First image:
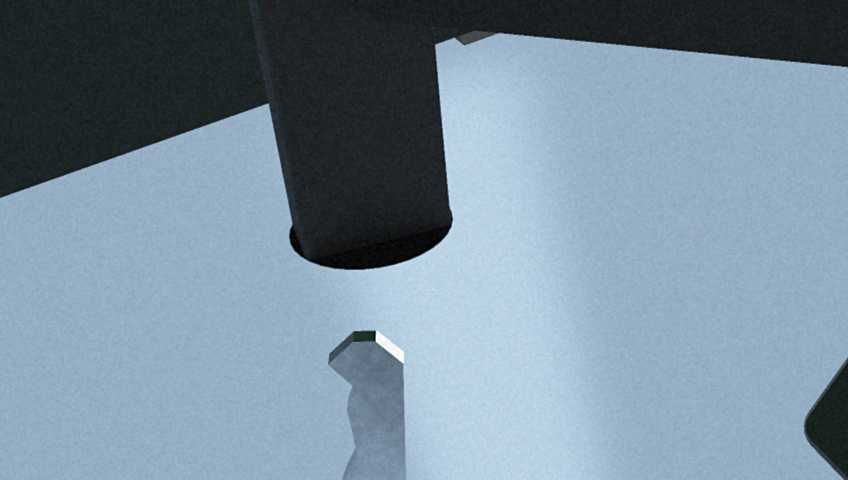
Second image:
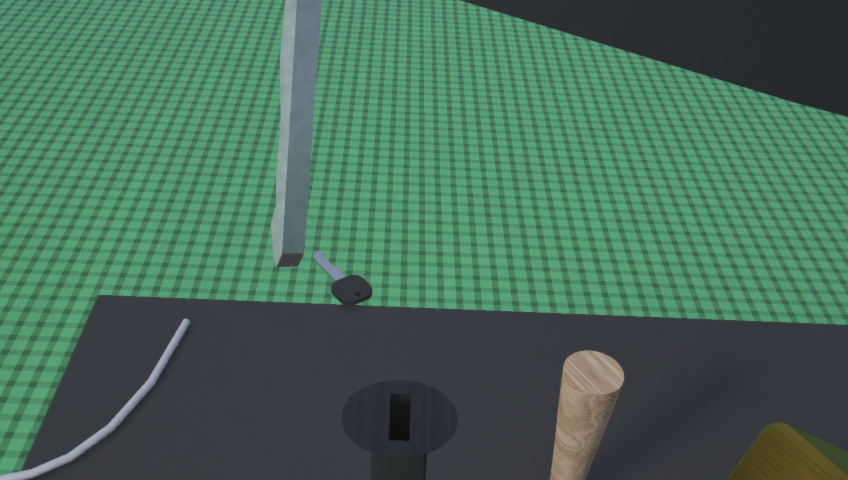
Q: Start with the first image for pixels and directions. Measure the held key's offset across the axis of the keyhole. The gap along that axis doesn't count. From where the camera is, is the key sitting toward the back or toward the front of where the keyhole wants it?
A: back
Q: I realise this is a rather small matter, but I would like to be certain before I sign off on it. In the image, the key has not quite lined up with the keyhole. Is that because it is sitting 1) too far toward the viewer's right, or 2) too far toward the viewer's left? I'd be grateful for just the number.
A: 2
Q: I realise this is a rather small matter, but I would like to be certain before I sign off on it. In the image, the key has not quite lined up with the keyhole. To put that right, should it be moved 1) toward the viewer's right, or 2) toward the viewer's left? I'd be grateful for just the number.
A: 1
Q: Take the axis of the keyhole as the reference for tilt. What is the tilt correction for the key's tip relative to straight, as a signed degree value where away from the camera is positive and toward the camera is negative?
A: -5°
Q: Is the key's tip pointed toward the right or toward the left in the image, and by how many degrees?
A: Toward the right, 6°
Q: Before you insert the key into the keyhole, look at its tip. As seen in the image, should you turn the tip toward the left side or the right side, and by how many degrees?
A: The left side, 6 degrees
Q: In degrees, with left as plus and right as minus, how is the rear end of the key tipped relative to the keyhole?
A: +6°
